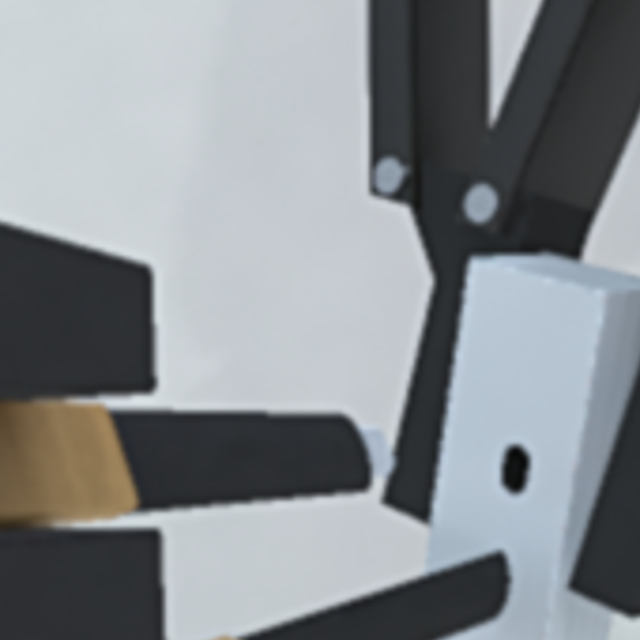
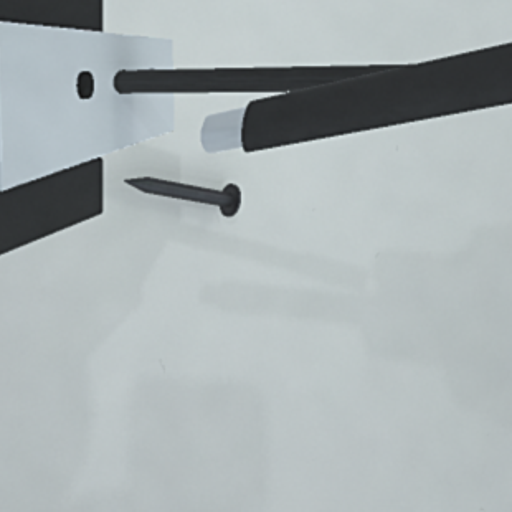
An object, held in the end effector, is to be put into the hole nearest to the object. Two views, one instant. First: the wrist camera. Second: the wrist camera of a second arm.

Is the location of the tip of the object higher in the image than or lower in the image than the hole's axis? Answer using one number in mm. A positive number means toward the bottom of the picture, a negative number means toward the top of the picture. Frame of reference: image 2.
6.9
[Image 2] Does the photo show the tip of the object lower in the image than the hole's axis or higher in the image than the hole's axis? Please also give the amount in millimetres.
Lower, 6.9 mm
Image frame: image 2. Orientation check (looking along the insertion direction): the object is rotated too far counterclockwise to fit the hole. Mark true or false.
True
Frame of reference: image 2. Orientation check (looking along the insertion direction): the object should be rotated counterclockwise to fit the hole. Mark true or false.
False
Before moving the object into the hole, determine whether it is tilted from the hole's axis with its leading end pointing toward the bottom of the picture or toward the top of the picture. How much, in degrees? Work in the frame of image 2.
Down, 11 deg
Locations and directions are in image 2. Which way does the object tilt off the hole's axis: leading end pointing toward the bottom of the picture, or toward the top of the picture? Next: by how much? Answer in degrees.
Down, 11 deg
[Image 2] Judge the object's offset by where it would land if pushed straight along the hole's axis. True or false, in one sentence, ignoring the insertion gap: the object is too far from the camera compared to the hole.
False, it is not too far from the camera.
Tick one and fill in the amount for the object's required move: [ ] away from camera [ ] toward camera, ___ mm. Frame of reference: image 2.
Away from camera, 2.5 mm
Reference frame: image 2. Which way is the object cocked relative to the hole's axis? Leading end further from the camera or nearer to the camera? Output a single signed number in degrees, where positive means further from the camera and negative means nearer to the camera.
12
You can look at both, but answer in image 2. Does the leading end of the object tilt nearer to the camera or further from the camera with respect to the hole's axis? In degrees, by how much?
Further, 12 deg
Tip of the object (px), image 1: (375,452)
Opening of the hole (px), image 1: (515,469)
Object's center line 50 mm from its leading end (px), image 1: (117,461)
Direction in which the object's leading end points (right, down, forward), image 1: [0.42, -0.02, 0.91]
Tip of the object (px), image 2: (208,134)
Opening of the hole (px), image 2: (85,85)
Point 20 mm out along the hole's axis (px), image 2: (221,83)
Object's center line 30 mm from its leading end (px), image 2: (445,85)
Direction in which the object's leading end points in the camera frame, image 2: [-0.86, 0.21, 0.46]
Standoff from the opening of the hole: 18.8 mm
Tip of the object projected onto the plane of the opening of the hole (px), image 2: (78,133)
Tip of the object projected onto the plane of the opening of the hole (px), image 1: (474,430)
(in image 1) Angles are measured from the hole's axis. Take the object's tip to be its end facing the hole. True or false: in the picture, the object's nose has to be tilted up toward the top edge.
True
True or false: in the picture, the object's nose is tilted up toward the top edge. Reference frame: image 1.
False
